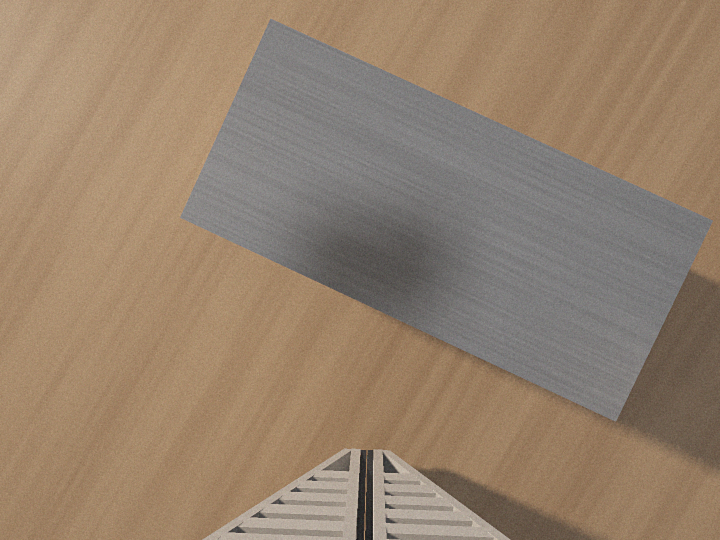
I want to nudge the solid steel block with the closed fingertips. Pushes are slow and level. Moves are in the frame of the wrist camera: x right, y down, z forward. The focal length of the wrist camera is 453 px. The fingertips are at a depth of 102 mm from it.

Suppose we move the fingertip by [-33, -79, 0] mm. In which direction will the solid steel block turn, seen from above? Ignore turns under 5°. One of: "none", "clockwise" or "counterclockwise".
clockwise
